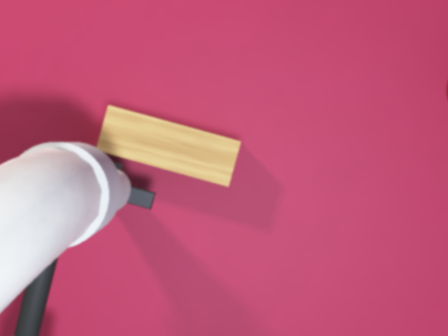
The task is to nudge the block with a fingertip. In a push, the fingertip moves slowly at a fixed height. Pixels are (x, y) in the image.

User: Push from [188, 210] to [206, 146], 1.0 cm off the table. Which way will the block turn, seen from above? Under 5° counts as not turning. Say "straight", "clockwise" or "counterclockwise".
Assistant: counterclockwise

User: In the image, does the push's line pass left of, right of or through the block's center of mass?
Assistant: Right of it

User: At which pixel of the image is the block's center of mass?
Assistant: [169, 145]
